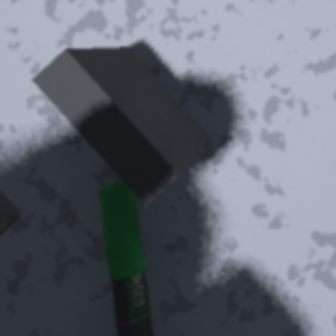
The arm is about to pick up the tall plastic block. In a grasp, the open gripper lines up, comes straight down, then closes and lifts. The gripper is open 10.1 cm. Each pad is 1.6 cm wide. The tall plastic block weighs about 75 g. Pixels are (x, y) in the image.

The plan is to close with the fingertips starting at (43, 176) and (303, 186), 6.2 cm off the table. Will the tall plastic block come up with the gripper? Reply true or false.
false
